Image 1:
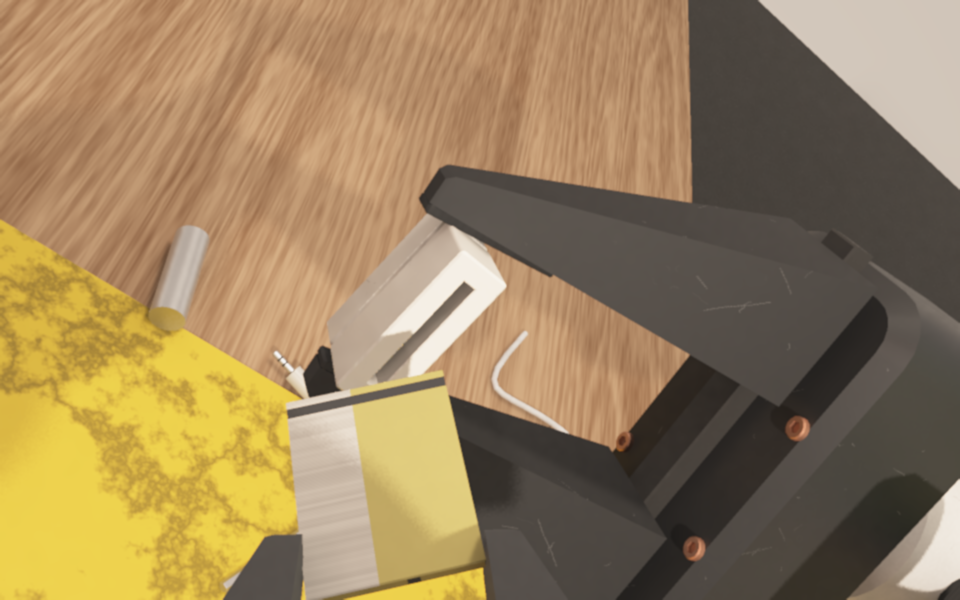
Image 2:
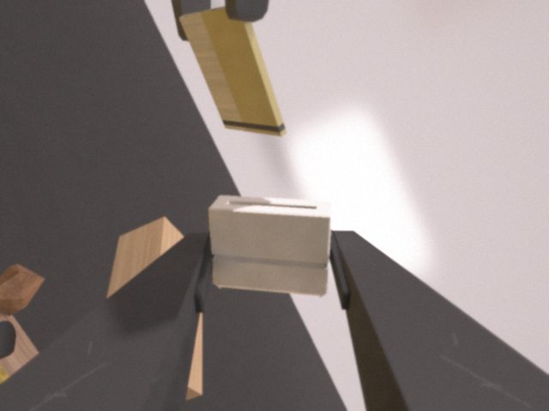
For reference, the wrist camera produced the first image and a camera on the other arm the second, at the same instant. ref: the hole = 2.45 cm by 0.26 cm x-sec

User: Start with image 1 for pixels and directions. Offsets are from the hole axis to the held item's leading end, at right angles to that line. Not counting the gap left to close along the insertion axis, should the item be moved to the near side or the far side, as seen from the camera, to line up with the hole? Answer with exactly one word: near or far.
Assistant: far

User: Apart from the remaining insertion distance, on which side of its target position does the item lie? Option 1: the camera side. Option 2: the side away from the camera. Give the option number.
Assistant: 1

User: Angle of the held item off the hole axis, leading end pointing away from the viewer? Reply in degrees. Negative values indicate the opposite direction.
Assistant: -22.3

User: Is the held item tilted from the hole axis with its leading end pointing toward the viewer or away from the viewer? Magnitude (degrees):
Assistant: 22.3° toward

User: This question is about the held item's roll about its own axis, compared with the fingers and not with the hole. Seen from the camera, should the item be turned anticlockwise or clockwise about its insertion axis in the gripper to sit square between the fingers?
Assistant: Clockwise

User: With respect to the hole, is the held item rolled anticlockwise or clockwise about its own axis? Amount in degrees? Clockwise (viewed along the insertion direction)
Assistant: 37.0° clockwise

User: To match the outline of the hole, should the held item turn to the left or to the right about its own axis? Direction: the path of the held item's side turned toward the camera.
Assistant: left

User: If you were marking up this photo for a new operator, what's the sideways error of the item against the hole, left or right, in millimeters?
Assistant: Left, 10.7 mm

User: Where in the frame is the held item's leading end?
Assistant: (365, 389)

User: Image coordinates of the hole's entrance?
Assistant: (421, 336)

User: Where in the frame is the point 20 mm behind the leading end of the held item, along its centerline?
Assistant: (384, 504)

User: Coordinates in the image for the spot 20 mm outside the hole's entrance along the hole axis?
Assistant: (440, 397)

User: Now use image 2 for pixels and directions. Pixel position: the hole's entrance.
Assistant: (271, 204)

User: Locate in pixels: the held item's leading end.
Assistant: (253, 130)

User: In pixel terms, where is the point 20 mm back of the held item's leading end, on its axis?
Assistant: (227, 60)

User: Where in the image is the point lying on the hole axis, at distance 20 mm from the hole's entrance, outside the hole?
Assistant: (271, 131)

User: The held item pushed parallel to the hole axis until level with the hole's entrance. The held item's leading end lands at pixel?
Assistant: (254, 192)

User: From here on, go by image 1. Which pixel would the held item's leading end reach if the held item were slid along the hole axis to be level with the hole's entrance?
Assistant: (354, 333)
